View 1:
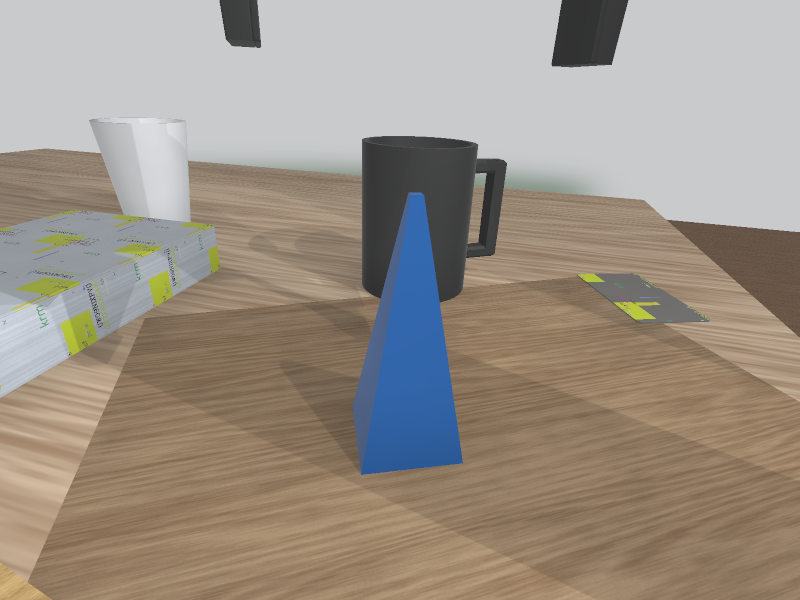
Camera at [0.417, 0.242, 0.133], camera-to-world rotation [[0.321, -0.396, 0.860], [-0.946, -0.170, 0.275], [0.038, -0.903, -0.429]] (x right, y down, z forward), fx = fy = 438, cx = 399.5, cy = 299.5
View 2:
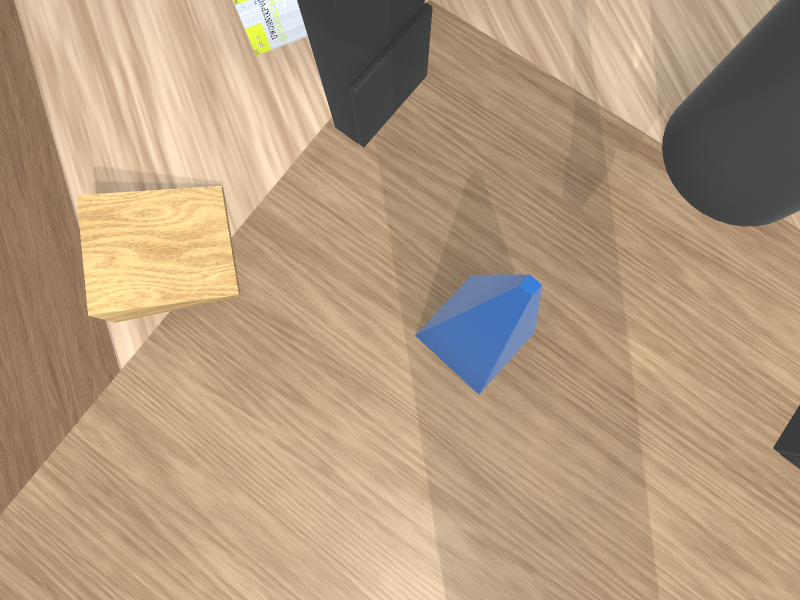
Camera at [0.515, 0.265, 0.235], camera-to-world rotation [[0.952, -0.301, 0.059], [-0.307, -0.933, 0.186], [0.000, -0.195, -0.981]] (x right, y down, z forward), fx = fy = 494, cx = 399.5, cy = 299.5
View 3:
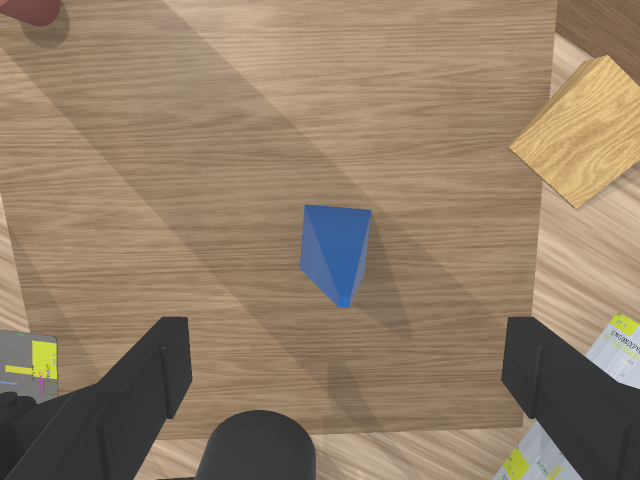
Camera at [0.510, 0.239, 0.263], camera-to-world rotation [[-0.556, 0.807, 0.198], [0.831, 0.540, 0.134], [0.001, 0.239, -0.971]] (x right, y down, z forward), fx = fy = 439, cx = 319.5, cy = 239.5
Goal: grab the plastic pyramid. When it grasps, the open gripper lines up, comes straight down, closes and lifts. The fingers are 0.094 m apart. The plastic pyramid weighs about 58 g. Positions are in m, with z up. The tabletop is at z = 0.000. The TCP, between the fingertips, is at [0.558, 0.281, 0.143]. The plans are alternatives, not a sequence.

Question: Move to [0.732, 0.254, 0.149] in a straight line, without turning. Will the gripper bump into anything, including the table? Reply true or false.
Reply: false

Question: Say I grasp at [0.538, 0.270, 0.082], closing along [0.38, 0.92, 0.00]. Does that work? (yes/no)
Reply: no

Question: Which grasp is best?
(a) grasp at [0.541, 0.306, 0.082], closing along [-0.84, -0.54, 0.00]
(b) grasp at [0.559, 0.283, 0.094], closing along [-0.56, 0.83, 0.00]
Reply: (b)
